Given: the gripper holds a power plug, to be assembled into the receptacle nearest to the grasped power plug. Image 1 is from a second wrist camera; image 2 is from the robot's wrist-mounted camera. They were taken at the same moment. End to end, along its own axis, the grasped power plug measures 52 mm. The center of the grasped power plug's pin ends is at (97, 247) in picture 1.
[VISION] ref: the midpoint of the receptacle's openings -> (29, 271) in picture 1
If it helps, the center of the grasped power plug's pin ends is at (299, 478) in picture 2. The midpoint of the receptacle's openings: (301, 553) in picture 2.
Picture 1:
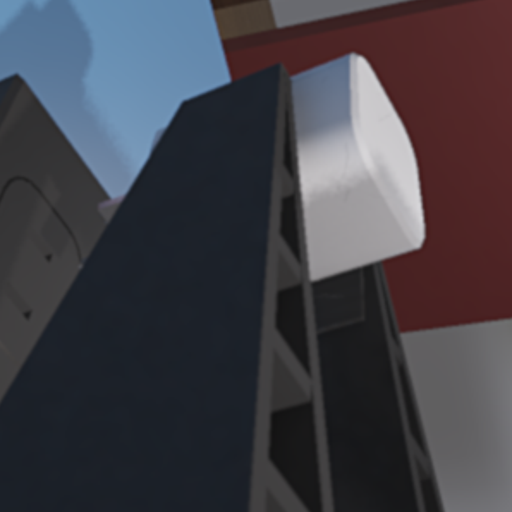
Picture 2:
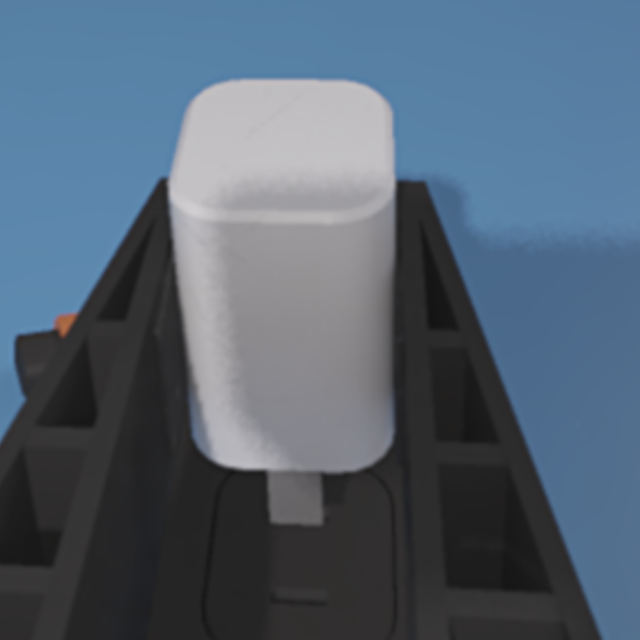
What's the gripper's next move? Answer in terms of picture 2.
It's lined up and straight, so guide it straight in.
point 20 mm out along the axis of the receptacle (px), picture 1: (129, 236)
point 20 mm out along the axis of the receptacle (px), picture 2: (296, 444)
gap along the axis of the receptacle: 13.7 mm
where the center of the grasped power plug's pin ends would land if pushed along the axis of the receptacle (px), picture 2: (302, 551)
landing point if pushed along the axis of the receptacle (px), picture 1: (30, 271)
